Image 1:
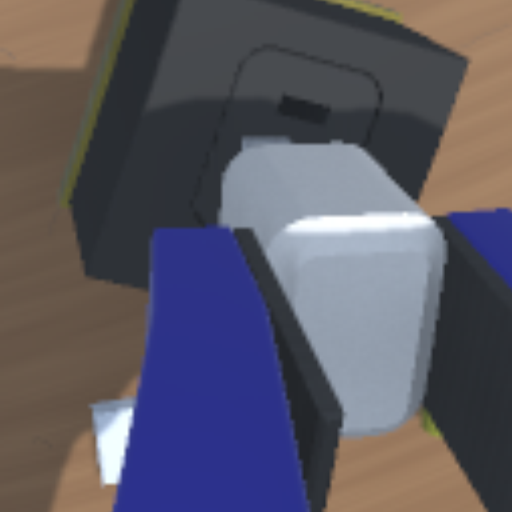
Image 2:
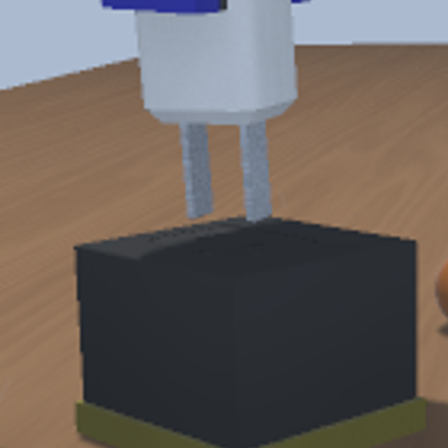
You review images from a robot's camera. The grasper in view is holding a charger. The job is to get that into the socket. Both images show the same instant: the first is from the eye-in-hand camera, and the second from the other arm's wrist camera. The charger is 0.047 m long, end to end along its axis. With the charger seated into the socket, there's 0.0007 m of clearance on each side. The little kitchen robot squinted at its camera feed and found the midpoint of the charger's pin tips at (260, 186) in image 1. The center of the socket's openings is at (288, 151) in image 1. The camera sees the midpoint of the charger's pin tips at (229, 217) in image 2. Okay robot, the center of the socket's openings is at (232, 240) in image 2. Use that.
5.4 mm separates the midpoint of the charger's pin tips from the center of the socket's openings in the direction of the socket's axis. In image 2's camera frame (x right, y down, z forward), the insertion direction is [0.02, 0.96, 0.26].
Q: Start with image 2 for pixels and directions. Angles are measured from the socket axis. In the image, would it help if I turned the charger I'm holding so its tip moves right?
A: No
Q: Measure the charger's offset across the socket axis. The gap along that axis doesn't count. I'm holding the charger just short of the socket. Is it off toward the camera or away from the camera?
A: It's off toward the camera.
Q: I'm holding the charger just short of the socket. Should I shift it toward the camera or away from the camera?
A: I should shift it away from the camera.
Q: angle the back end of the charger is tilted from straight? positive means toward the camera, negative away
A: +2°
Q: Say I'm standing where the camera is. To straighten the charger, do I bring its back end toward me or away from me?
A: Away
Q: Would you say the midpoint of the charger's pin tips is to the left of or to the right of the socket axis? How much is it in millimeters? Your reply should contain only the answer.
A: 0.4 mm left
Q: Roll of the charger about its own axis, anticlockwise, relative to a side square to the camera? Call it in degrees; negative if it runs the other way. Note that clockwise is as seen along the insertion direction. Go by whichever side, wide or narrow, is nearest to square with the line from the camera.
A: -34
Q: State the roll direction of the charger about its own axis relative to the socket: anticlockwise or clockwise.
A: anticlockwise
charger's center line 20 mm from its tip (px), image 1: (293, 241)
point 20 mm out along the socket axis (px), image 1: (332, 201)
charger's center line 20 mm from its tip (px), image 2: (221, 108)
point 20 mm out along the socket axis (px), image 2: (229, 133)
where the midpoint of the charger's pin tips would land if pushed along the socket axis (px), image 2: (230, 247)
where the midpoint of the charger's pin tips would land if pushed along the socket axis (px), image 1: (251, 173)
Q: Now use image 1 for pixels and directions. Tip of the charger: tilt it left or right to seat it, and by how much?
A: Left by 3°
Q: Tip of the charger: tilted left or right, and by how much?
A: Right by 3°
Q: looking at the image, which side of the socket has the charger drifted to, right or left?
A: left
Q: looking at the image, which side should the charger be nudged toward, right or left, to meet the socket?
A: right
